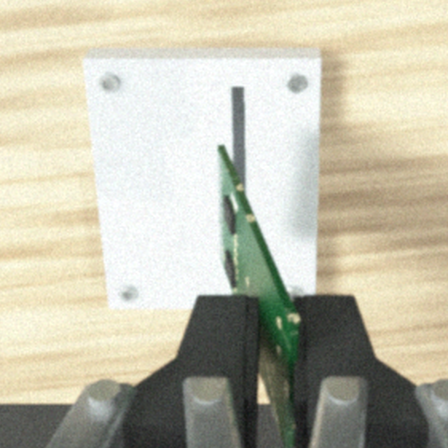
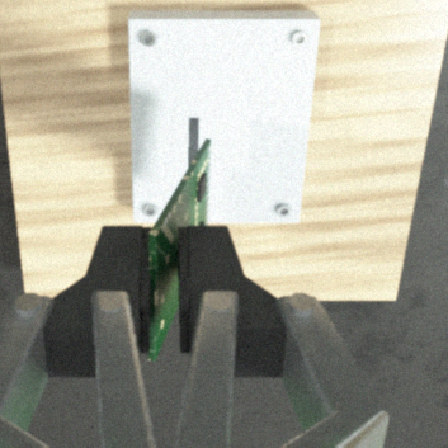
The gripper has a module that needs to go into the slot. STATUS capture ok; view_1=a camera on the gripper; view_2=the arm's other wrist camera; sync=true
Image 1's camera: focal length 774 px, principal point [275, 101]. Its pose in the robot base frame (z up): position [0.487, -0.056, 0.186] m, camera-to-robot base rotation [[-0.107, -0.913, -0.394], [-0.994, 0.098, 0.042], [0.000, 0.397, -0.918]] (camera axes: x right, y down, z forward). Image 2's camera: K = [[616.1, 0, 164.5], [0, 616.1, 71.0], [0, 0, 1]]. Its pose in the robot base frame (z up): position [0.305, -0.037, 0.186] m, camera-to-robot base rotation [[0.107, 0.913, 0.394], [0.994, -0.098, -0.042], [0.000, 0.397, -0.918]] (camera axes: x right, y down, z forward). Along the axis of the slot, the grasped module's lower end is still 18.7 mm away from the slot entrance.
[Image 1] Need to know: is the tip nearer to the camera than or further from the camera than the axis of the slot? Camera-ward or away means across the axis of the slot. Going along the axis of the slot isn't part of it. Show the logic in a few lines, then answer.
Image 1: tip at [221, 202], slot at [238, 148]
Image 2: tip at [206, 188], slot at [193, 163]
Let g be the gap along the axis, d the offset away from image 1's camera, and s the offset to the right in image 1
s ≈ -2.5 mm
In image 1 it looks 11.9 mm out along the axis: 0.45 g + 0.89 d + 0.01 s = 11.9
In image 2 it looks 7.2 mm out along the axis: 0.53 g - 0.83 d - 0.17 s = 7.2
Solving: g = 18.8 mm, d = 3.9 mm
Answer: further
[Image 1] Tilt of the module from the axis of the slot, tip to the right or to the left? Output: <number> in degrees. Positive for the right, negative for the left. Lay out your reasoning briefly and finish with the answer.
Tip at [221, 202]
50 mm back along its center line: [291, 386]
If it were straight, that would be at [201, 369]
The difference has a component of 93.1 px to the right
At about 6.31 px/mm, that's 93.1 / 6.31 = 14.8 mm
Its rear end leans asin(14.8 / 50) = 17° that way, so its tip points to the left
Answer: -17
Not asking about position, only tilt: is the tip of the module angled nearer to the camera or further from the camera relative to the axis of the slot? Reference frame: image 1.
nearer
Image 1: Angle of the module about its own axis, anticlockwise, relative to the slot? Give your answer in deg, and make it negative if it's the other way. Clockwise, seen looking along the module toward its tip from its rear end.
0
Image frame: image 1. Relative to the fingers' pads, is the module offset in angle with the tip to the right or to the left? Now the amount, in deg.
left, 16°
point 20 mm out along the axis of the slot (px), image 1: [234, 191]
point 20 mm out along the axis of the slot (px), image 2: [196, 202]
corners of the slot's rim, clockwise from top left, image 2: [188, 117], [199, 117], [197, 206], [187, 206]
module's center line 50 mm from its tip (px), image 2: [152, 298]
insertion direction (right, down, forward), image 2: [0.00, -0.40, 0.92]
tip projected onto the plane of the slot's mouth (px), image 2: [203, 153]
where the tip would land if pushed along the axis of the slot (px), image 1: [226, 161]
